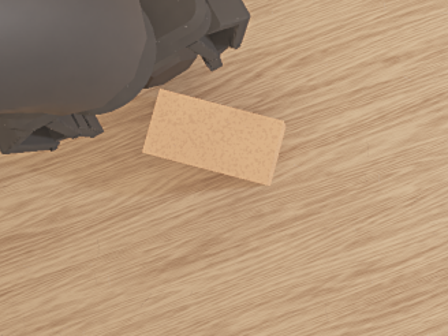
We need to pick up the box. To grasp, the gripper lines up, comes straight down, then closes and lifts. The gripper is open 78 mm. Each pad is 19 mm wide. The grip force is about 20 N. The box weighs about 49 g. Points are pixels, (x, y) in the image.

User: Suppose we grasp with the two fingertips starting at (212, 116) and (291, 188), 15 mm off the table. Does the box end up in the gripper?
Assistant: No.
